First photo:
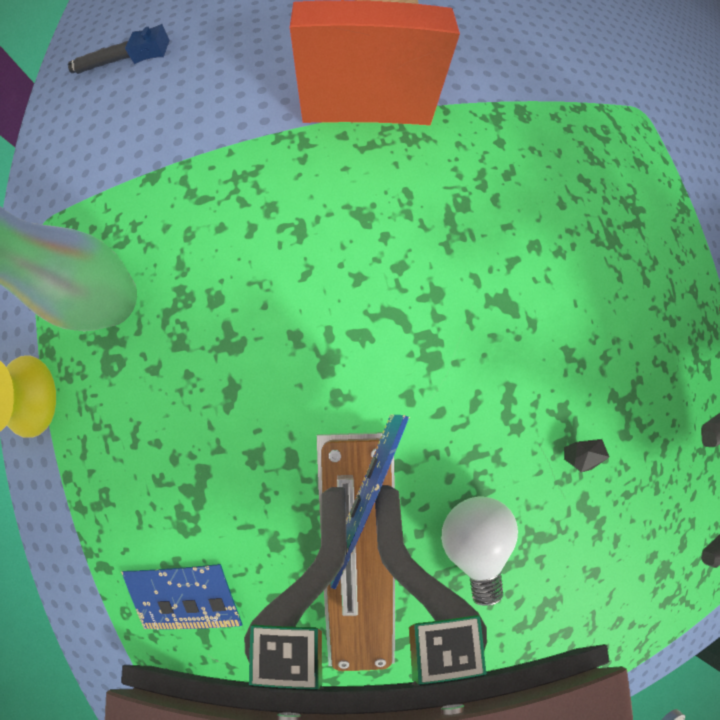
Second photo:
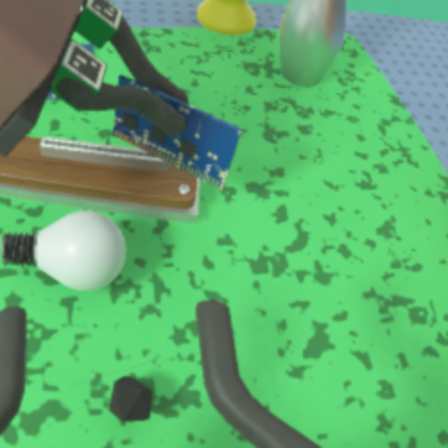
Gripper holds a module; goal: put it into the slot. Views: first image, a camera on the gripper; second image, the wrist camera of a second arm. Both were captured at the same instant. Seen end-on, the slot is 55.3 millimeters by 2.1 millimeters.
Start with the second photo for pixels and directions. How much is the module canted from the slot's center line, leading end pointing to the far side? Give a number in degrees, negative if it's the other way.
0

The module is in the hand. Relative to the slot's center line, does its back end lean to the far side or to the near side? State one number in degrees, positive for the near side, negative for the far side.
0

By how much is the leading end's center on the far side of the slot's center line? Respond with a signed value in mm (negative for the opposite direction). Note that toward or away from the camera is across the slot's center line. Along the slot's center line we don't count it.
-8.3

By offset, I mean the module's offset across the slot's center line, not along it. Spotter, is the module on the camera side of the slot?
Yes

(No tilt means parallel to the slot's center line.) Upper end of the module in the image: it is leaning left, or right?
right

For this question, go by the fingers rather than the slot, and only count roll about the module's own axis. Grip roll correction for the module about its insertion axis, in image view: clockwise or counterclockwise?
counterclockwise

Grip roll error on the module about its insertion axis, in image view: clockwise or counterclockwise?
clockwise

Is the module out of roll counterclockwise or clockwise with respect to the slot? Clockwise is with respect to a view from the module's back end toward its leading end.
Clockwise

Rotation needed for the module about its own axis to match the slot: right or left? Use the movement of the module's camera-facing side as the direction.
Right

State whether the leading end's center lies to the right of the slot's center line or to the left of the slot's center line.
Right

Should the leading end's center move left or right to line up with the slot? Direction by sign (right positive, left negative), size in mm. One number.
-27.4
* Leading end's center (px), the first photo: (363, 485)
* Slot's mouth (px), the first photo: (347, 552)
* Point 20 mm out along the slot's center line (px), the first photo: (348, 574)
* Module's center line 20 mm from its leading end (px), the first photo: (366, 496)
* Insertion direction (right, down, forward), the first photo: [-0.02, 0.10, 0.99]
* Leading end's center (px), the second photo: (166, 161)
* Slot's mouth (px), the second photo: (105, 148)
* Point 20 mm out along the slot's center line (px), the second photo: (106, 114)
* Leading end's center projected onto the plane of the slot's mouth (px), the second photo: (165, 166)
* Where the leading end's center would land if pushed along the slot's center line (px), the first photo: (362, 482)
